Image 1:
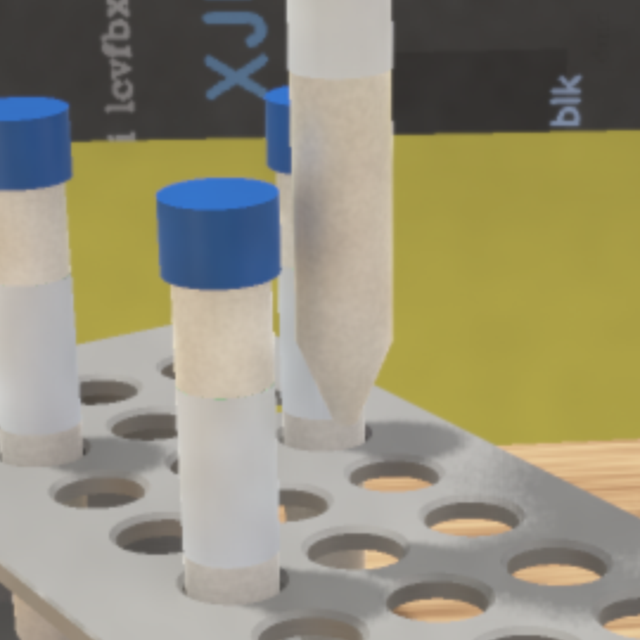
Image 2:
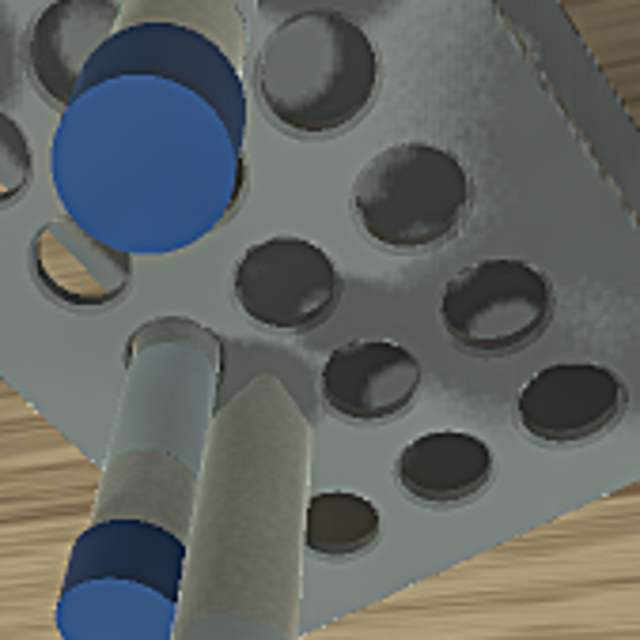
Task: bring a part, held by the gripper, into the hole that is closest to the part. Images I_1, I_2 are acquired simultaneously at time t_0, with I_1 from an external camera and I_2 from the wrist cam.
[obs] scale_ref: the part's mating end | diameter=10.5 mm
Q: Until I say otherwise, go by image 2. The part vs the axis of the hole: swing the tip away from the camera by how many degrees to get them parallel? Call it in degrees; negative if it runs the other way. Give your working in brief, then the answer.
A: Tip at (266, 383)
30 mm back along its center line: (240, 584)
If it were straight, that would be at (240, 584)
The difference has a component of 0.0 px away from the camera
At about 8.01 px/mm, that's 0.0 / 8.01 = 0.0 mm
Its back end leans asin(0.0 / 30) = 0° that way
Answer: 0

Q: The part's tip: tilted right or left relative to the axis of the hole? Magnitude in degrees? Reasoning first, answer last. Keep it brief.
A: Tip at (266, 383)
30 mm back along its center line: (240, 584)
If it were straight, that would be at (240, 584)
The difference has a component of 0.0 px right
At about 11.38 px/mm, that's 0.0 / 11.38 = 0.0 mm
Its back end leans asin(0.0 / 30) = 0° that way
Answer: 0°
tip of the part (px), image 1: (345, 421)
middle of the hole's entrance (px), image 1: (355, 546)
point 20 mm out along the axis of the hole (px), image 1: (353, 380)
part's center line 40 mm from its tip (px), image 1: (340, 55)
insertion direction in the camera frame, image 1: [0.03, 0.91, 0.42]
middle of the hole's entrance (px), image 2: (284, 287)
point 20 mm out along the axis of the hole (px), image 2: (271, 395)
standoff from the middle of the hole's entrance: 15.9 mm
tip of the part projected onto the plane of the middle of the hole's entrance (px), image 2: (277, 300)
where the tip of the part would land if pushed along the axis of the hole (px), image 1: (347, 552)
